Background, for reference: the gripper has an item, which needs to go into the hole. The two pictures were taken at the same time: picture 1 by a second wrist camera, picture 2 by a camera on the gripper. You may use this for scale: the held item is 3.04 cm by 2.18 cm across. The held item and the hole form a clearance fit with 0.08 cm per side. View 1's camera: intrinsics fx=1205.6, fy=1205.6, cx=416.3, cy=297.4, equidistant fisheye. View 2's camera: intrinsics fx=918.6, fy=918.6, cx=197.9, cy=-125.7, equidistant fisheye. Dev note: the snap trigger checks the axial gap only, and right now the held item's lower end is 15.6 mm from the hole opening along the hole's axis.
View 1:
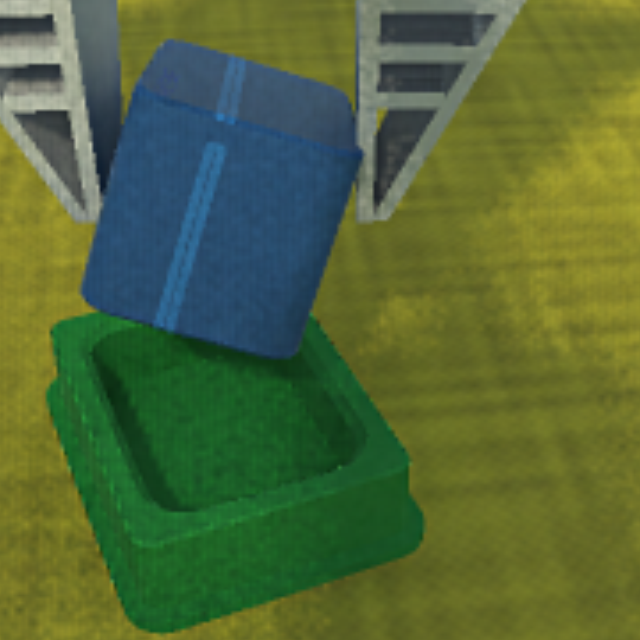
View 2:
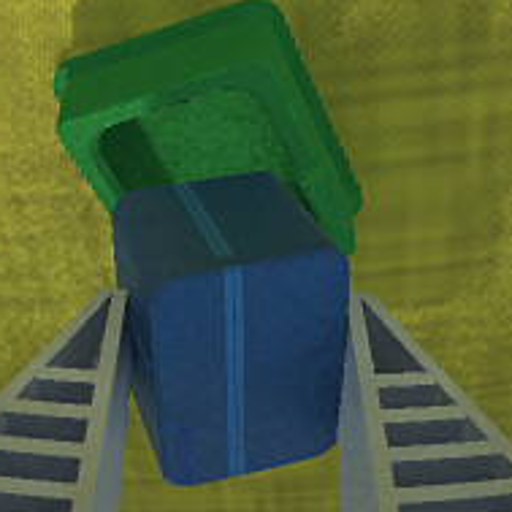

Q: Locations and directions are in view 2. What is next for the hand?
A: Tilt the item's tail end 17.3 deg left and 16.6 deg away from the camera, pivoting on its leading end. Roll it 23.2 deg counterclockwise, as seen from its tail end. Move the item 1 mm right and 1 mm towards the camera. Then push it straight in.
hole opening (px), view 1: (216,388)
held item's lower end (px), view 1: (195,281)
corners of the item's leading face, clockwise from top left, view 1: (118,211), (289,260), (292,365), (78,306)
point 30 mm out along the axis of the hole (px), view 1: (199,157)
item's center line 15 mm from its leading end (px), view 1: (236,147)
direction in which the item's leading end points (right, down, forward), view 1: [-0.33, 0.89, 0.31]
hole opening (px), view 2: (212,196)
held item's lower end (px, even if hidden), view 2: (201,283)
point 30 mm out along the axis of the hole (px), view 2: (207,367)
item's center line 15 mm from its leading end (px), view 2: (237,348)
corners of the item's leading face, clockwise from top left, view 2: (112,194), (278,169), (277,356), (128,384)
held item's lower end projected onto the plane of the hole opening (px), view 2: (204,200)
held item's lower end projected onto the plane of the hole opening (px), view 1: (205,393)

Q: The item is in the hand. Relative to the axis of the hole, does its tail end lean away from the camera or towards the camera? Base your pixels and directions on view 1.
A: away

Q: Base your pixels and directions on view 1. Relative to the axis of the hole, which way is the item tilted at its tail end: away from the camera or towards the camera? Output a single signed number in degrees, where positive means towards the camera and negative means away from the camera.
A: -13.8
